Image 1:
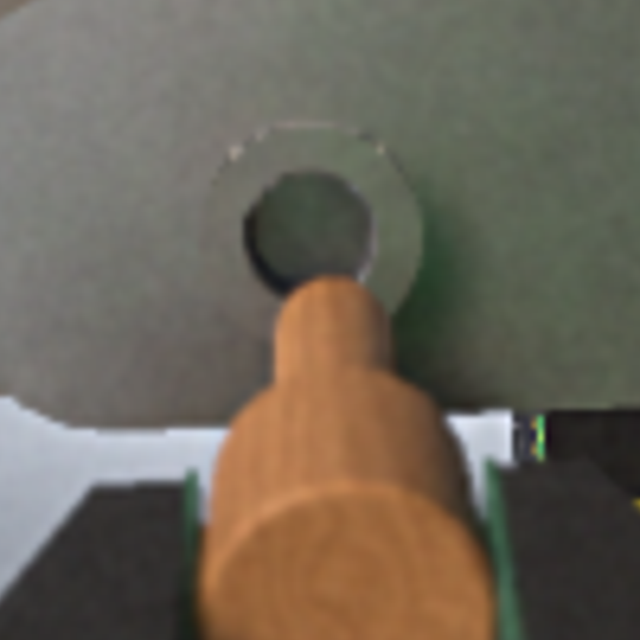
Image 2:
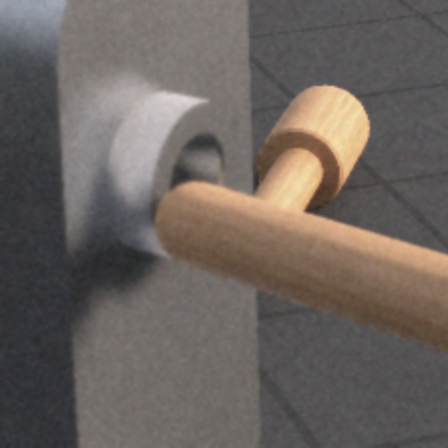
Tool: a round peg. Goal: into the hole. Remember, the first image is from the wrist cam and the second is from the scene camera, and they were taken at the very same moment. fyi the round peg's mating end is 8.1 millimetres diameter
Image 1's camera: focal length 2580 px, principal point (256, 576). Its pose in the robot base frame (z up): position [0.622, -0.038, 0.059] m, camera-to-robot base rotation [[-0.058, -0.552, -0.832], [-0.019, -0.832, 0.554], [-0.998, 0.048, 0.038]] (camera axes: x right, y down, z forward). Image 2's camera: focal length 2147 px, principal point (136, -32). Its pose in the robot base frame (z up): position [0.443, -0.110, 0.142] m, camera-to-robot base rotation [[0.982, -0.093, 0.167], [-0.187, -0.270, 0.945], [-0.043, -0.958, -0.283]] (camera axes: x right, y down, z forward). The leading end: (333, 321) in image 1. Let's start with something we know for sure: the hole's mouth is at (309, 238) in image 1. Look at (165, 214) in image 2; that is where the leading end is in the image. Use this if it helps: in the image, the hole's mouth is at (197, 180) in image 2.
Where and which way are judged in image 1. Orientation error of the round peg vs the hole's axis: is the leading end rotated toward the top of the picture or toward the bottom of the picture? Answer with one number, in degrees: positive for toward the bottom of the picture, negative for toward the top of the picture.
-6.6
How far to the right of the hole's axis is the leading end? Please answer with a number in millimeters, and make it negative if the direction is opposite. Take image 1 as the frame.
+1.7
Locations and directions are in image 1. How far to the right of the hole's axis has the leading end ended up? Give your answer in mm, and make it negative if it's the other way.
+1.7
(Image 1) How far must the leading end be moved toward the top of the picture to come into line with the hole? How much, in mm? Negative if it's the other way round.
+5.9
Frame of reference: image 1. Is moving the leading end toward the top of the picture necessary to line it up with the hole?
yes
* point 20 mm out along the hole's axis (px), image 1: (308, 268)
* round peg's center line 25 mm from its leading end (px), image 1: (337, 418)
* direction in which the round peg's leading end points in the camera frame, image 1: [0.02, -0.33, 0.94]
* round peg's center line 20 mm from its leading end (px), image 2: (329, 266)
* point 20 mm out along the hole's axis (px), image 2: (373, 220)
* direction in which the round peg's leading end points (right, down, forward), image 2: [-0.74, -0.16, 0.65]
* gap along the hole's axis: 0.2 mm
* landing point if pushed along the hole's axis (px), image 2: (163, 214)
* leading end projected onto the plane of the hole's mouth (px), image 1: (333, 321)
